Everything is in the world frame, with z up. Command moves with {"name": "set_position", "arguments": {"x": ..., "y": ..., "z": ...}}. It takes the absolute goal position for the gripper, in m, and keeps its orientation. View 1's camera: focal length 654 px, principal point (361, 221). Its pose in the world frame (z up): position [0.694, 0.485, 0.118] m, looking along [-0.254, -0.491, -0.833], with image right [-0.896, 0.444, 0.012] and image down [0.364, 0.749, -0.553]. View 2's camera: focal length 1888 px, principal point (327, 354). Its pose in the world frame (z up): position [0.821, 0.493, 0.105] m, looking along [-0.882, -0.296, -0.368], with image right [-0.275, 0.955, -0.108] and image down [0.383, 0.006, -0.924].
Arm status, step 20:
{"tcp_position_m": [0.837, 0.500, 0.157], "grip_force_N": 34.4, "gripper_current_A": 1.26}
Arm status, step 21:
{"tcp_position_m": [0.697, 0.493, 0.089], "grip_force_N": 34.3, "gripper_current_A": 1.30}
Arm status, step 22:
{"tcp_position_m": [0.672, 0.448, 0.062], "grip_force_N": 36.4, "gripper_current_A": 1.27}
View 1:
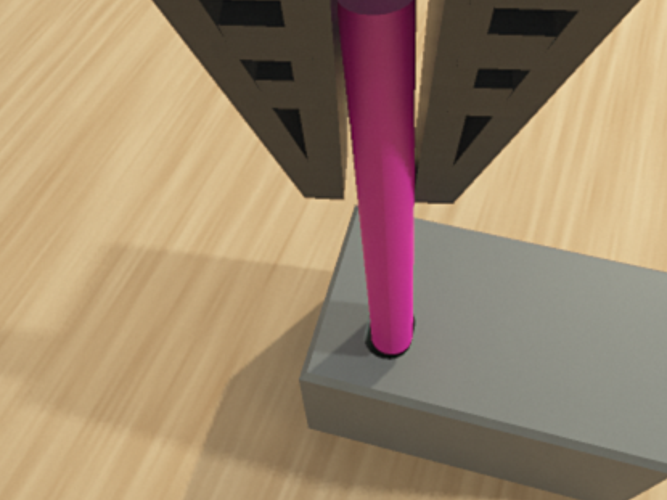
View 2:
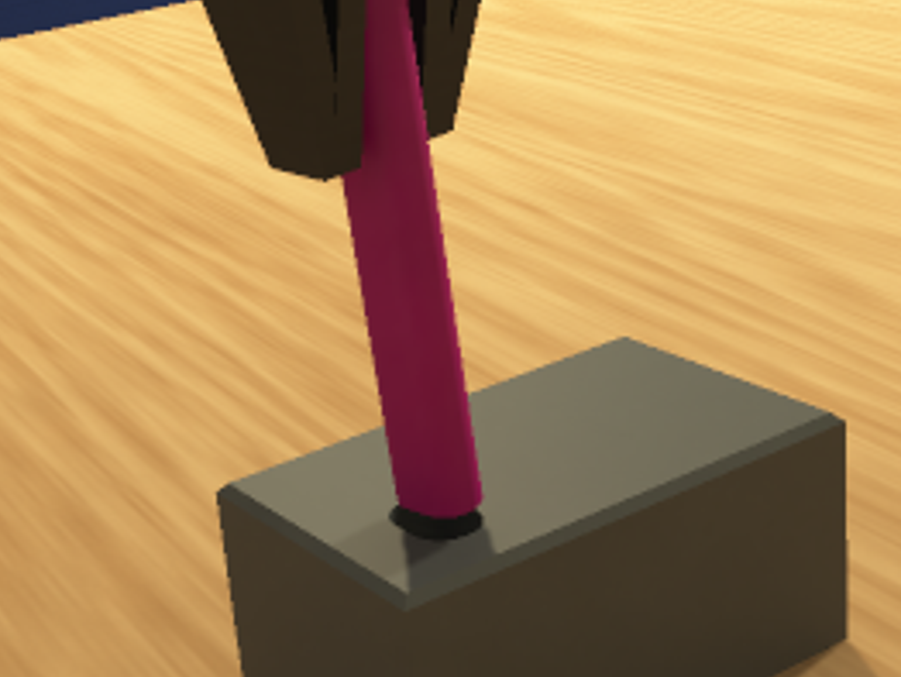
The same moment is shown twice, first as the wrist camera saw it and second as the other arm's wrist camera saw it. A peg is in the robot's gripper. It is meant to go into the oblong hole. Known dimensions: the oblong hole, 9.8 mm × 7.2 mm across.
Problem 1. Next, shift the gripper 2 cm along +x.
{"name": "set_position", "arguments": {"x": 0.692, "y": 0.448, "z": 0.062}}

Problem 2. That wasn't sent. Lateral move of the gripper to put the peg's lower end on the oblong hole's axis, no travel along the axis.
{"name": "set_position", "arguments": {"x": 0.672, "y": 0.447, "z": 0.062}}

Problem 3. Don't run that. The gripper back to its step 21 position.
{"name": "set_position", "arguments": {"x": 0.697, "y": 0.493, "z": 0.089}}
